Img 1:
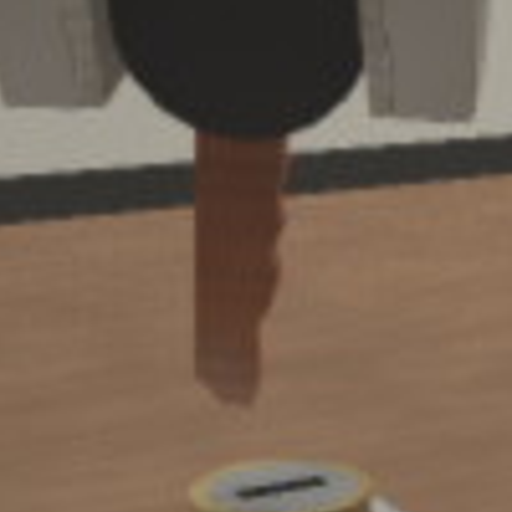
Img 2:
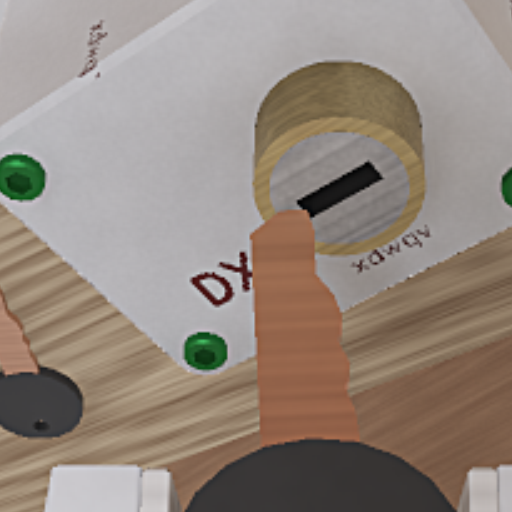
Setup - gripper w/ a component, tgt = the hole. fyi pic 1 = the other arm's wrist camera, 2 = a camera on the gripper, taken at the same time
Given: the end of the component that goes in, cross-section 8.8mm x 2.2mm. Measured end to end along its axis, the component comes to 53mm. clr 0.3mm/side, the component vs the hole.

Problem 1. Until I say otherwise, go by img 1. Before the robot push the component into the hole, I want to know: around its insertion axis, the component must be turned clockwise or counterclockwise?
Counterclockwise
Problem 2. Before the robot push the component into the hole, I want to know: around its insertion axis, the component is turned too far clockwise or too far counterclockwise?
Too far clockwise
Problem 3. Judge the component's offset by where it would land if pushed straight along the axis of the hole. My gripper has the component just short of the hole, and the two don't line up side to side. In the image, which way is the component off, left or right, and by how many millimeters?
Left, 3.8 mm
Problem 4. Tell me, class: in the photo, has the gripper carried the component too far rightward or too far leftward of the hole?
It has carried it too far leftward.
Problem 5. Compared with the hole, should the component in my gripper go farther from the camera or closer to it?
It should go closer to the camera.
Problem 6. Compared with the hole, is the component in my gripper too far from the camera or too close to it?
It's too far from the camera.
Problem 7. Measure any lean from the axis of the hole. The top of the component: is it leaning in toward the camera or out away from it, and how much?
In toward the camera, 7 degrees
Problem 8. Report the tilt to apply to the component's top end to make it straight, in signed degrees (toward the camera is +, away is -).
-7°
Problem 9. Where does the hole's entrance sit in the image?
(281, 488)
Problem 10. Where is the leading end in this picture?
(240, 401)
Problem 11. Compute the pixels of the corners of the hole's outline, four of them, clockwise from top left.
(232, 491), (319, 476), (330, 484), (242, 500)
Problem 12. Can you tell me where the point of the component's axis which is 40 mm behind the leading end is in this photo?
(243, 18)
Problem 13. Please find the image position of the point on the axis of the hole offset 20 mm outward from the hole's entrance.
(276, 299)
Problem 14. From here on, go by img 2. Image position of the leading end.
(293, 218)
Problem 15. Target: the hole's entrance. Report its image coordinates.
(339, 189)
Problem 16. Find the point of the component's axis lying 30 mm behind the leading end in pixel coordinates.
(312, 464)
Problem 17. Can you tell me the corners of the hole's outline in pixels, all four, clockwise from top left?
(295, 201), (369, 160), (383, 178), (310, 218)
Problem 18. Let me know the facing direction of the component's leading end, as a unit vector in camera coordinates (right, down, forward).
[-0.07, -0.83, 0.55]
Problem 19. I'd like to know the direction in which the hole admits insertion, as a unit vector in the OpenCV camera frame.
[-0.01, -0.77, 0.63]
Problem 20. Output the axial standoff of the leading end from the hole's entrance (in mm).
8.3 mm
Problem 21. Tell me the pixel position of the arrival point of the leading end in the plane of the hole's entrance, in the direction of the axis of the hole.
(294, 166)
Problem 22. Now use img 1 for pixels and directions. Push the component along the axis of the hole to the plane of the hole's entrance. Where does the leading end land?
(243, 477)
